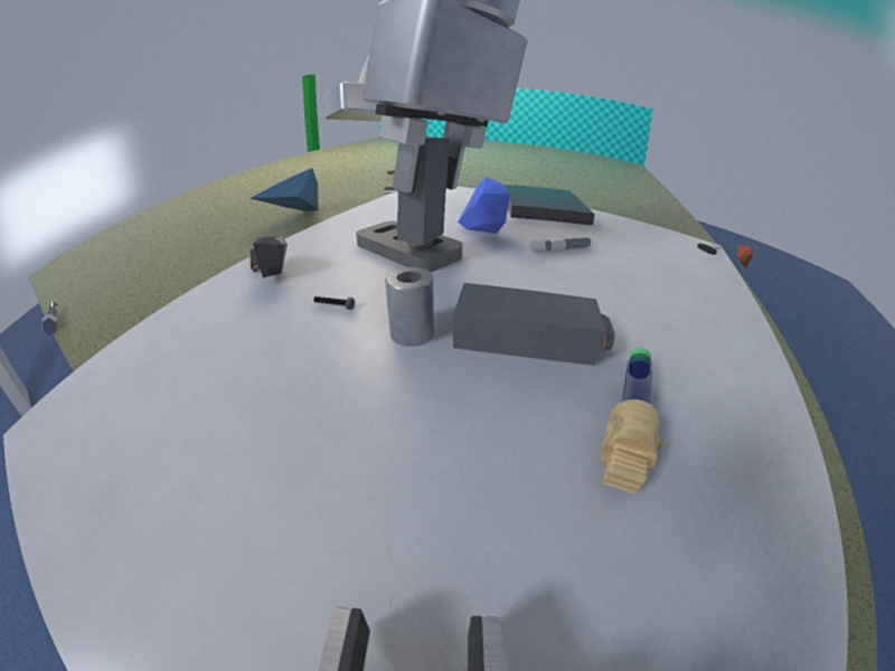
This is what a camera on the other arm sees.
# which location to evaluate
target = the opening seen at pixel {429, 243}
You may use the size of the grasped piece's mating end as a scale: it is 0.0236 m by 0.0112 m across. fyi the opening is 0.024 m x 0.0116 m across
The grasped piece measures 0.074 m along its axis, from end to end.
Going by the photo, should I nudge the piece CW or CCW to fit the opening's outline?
Nudge it 16.3° CW.

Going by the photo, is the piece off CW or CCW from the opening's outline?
It's off 16.3° CCW.

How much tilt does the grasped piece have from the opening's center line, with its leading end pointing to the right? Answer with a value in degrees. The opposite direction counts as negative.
-2.7

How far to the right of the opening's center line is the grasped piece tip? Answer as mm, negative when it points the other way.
-6.0

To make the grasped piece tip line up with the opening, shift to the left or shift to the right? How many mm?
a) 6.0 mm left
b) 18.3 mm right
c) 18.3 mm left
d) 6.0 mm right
d

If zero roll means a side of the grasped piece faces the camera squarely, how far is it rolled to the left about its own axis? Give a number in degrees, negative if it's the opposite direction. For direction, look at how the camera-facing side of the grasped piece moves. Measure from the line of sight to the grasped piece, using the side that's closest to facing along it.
29.8

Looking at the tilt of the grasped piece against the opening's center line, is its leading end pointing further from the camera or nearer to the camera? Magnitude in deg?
Nearer, 2.1°

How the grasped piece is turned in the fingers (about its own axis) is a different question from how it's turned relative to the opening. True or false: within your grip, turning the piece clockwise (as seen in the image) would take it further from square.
False

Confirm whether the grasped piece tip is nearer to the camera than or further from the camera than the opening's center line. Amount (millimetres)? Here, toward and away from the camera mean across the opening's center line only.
Nearer, 7.6 mm

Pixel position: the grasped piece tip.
[420, 246]

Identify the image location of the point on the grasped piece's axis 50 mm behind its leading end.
[423, 174]

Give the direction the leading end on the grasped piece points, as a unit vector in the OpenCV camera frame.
[-0.06, 0.83, 0.56]

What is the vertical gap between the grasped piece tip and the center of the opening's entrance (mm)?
0.7 mm

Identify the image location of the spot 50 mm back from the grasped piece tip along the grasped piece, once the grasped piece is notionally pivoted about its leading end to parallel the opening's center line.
[419, 174]

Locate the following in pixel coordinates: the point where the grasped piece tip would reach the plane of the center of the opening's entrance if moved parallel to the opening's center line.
[420, 247]
